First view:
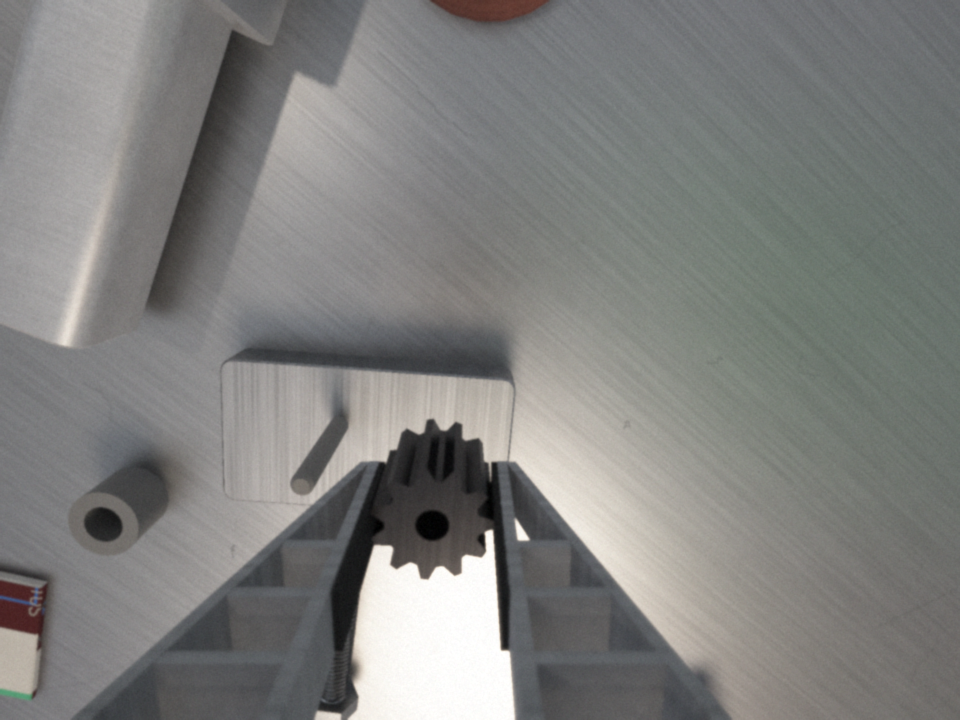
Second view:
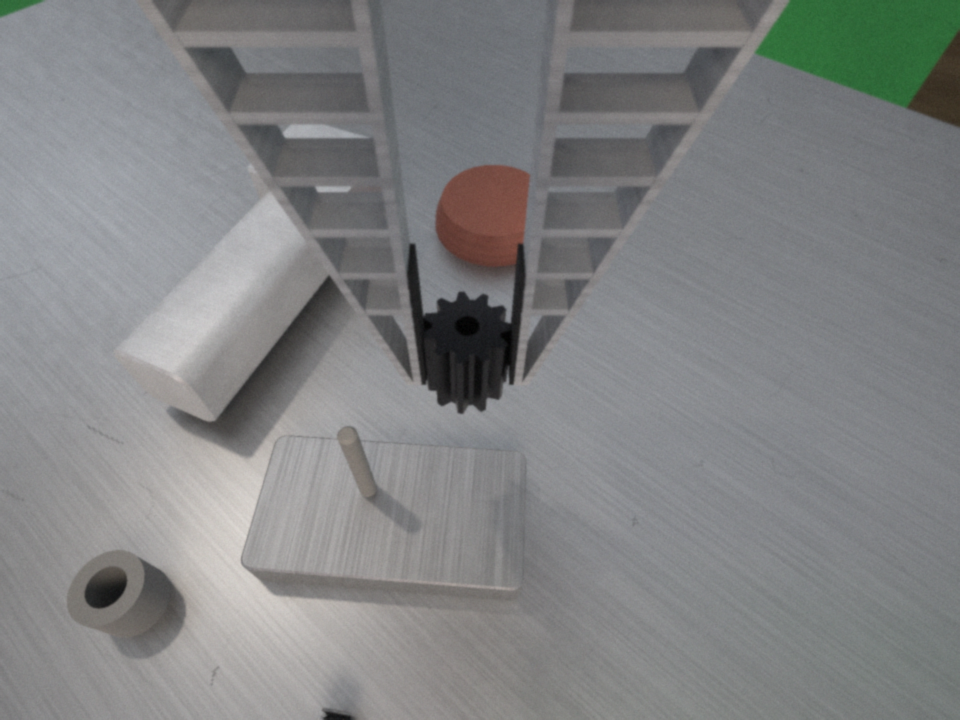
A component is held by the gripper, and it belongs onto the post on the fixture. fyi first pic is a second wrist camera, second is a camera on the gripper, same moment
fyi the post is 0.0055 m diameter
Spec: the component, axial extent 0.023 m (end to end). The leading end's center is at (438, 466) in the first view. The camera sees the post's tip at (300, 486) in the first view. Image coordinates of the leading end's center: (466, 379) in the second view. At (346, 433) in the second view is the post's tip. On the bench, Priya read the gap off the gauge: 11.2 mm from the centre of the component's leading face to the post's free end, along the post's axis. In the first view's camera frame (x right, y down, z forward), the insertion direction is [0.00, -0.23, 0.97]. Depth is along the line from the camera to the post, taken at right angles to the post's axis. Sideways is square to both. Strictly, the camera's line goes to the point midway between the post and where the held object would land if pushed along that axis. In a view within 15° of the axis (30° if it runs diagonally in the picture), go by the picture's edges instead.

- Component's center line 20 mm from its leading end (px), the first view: (433, 517)
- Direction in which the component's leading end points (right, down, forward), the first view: [-0.01, -0.23, 0.97]
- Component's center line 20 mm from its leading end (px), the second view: (467, 333)
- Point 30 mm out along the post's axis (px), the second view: (322, 372)
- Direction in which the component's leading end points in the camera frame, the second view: [-0.01, 0.57, 0.82]
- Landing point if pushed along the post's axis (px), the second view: (466, 400)
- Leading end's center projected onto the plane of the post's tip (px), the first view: (441, 444)

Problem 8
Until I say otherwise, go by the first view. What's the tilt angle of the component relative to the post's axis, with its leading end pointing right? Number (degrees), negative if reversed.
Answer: -1

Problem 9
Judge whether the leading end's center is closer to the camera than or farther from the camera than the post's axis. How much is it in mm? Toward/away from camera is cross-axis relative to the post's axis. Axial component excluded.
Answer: Closer, 21.4 mm

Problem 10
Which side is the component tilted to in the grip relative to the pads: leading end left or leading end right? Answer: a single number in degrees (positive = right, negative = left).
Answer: -1
